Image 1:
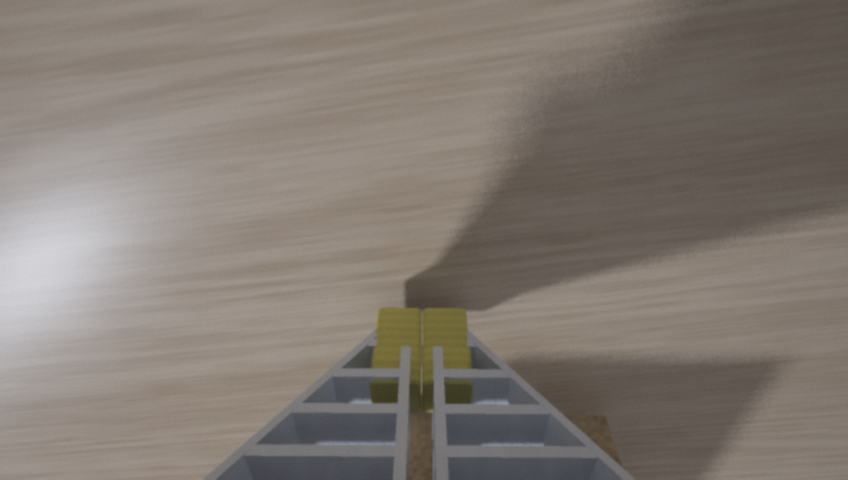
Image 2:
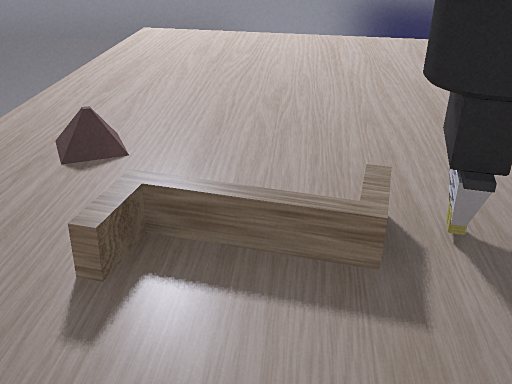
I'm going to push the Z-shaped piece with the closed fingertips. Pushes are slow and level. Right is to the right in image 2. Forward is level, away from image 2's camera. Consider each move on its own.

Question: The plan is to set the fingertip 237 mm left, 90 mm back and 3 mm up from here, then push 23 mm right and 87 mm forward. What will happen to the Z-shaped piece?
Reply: It slides, and turns clockwise by about 30° (seen from above).

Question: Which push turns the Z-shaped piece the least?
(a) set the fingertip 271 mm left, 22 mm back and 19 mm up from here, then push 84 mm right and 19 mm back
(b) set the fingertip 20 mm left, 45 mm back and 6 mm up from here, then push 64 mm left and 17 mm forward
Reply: (b)

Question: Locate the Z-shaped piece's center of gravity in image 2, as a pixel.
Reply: (248, 217)
